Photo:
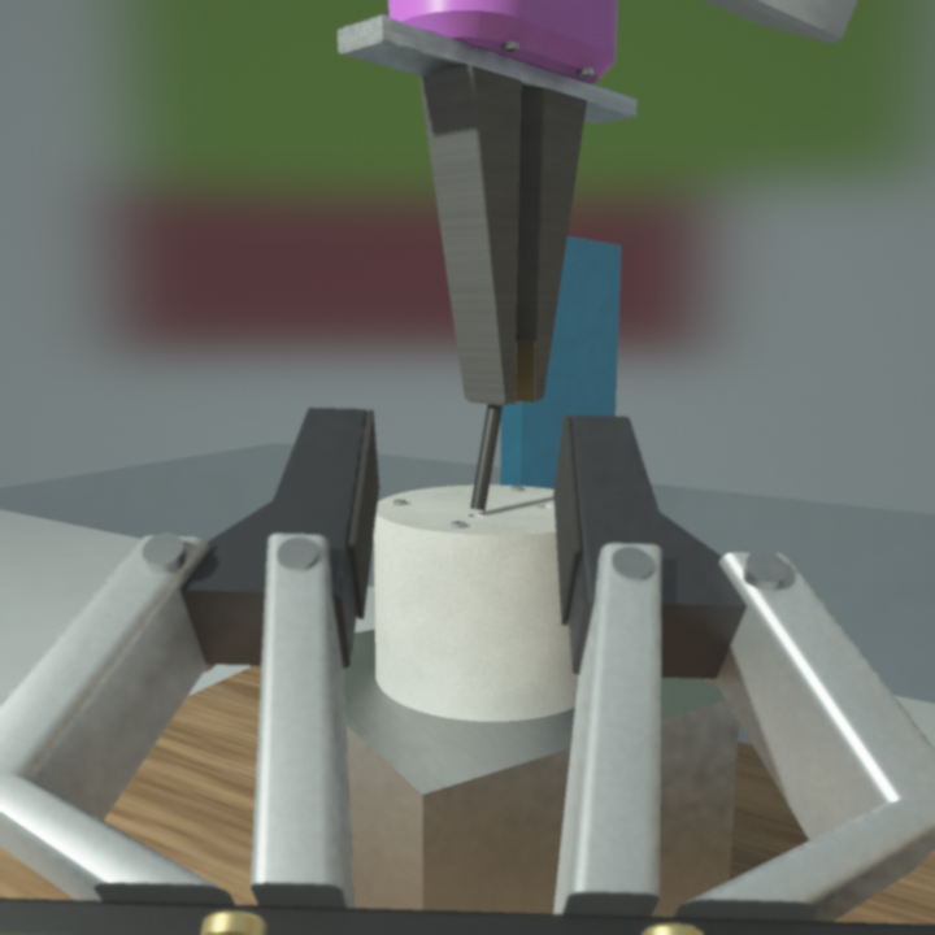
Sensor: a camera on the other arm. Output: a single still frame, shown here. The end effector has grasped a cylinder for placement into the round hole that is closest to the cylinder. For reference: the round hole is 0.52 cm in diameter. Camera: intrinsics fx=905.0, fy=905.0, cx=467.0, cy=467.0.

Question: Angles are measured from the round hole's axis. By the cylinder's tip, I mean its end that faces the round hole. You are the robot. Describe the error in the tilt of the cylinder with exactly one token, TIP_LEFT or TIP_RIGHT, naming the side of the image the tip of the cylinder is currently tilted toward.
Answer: TIP_LEFT
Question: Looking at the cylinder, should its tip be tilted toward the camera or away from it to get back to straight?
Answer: away
